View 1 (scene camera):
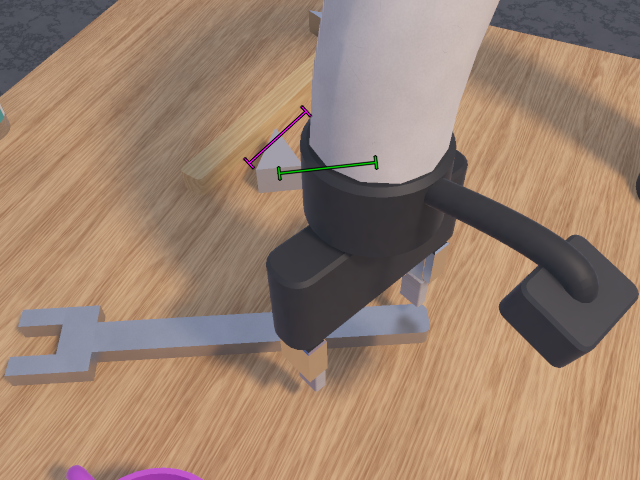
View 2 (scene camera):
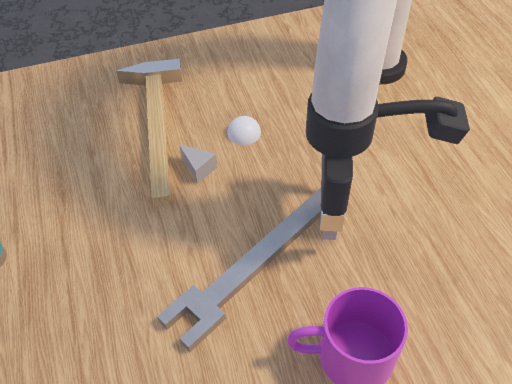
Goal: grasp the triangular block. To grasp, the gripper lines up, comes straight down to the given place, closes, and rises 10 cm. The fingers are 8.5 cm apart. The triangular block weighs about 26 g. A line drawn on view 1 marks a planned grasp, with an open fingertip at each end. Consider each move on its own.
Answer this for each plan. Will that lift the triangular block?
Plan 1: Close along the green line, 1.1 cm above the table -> No.
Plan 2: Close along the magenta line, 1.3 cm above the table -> No.
